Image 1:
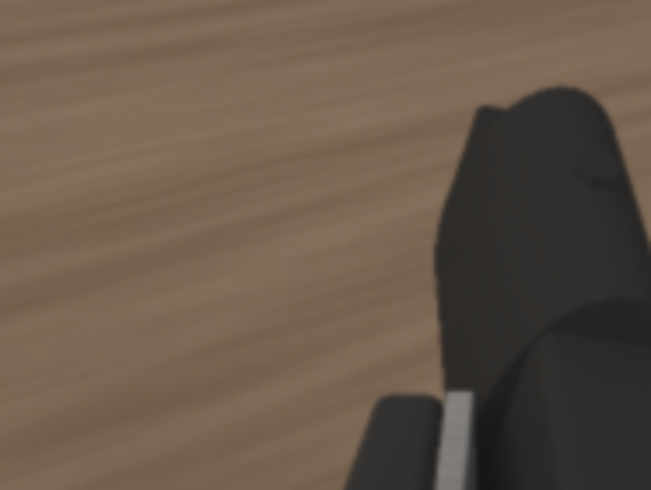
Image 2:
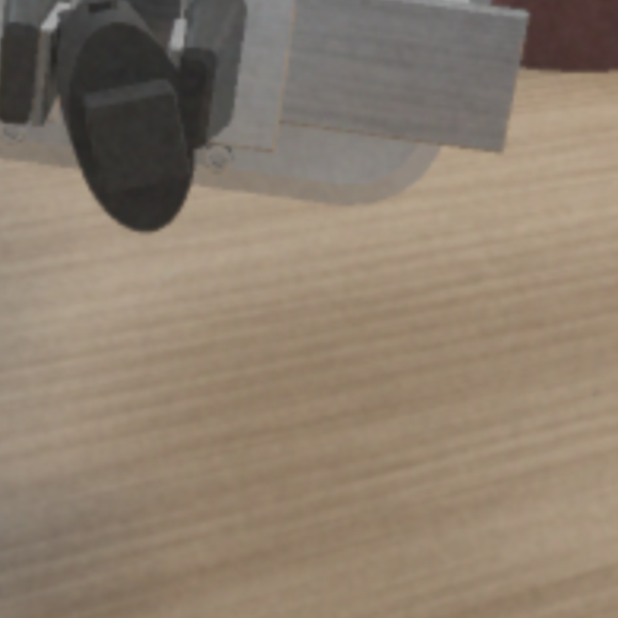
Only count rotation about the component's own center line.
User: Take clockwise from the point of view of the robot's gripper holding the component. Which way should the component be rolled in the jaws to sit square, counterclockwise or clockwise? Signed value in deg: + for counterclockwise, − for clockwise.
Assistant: 18

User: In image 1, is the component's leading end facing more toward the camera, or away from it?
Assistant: away
